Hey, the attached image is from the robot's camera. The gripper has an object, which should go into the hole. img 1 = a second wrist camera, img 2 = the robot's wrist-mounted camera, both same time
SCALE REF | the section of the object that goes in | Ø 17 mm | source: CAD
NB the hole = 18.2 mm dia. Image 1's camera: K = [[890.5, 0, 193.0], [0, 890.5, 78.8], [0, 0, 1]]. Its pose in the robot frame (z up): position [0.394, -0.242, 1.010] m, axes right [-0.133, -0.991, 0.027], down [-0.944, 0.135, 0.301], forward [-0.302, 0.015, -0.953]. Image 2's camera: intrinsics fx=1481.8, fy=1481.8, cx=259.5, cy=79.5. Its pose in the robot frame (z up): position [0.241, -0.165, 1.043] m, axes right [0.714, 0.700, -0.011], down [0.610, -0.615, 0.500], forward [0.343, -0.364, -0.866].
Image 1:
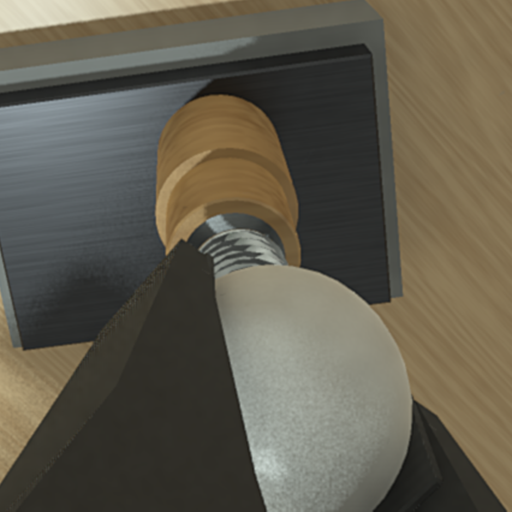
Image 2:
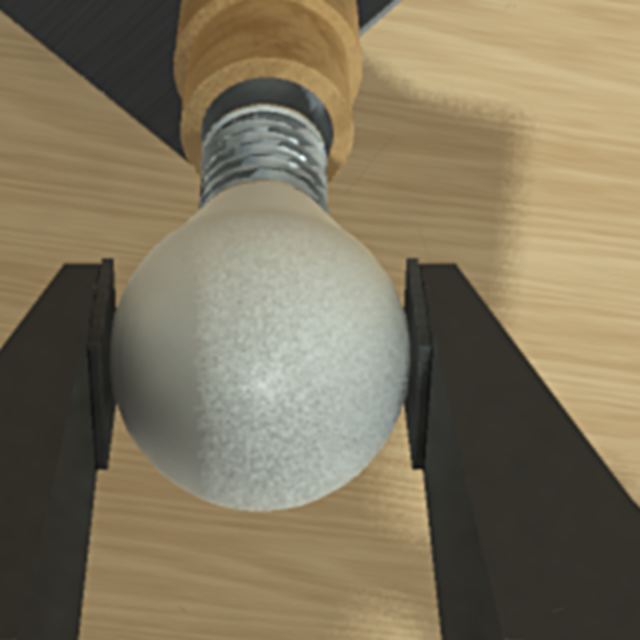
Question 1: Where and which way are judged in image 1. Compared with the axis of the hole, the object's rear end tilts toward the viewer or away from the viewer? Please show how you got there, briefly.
Leading end at (237, 271)
50 mm back along its center line: (295, 461)
If it were straight, that would be at (268, 488)
The difference has a component of 21.3 px toward the viewer
At about 6.98 px/mm, that's 21.3 / 6.98 = 3.1 mm
Its rear end leans asin(3.1 / 50) = 4° that way, so its leading end points away from the viewer
=> Toward

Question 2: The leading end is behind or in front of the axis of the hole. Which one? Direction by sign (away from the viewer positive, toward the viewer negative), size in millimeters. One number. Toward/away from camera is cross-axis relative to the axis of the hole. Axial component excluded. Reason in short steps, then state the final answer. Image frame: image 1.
Image 1: leading end at (237, 271), hole at (233, 260)
Image 2: leading end at (264, 151), hole at (267, 134)
Let g be the gap along the axis, d the offset away from image 1's camera, and s the offset to the right in image 1
s ≈ 0.4 mm
In image 1 it looks 2.1 mm out along the axis: 0.49 g + 0.87 d = 2.1
In image 2 it looks 2.2 mm out along the axis: 0.53 g - 0.58 d + 0.61 s = 2.2
Solving: g = 3.9 mm, d = 0.2 mm
=> 0.2

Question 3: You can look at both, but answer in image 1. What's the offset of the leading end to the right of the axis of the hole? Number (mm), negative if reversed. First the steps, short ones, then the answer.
Leading end at (237, 271), hole at (233, 260)
Gap along the axis ≈ 3.9 mm
Pushed straight in, it lands at (235, 260)
Its miss has a component of 2.0 px to the right
Scale that way ≈ 5.71 px/mm
Offset = 2.0 / 5.71 = 0.4 mm
=> 0.4

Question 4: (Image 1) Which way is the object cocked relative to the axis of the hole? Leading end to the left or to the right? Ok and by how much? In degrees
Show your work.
Leading end at (237, 271)
50 mm back along its center line: (295, 461)
If it were straight, that would be at (268, 488)
The difference has a component of 30.1 px to the right
At about 8.55 px/mm, that's 30.1 / 8.55 = 3.5 mm
Its rear end leans asin(3.5 / 50) = 4° that way, so its leading end points to the left
=> Left, 4°
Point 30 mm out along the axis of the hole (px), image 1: (248, 363)
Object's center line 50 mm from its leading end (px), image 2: (258, 439)
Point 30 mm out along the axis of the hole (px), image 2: (265, 268)
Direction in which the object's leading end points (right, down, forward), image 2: [0.02, -0.58, 0.82]
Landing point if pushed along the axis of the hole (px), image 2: (264, 135)

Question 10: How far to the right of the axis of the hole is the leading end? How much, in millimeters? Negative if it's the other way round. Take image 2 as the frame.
-0.3

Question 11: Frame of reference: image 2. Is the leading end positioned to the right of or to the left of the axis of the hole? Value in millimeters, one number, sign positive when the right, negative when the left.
-0.3

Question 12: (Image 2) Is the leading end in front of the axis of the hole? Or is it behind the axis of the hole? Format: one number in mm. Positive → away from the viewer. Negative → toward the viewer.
0.2
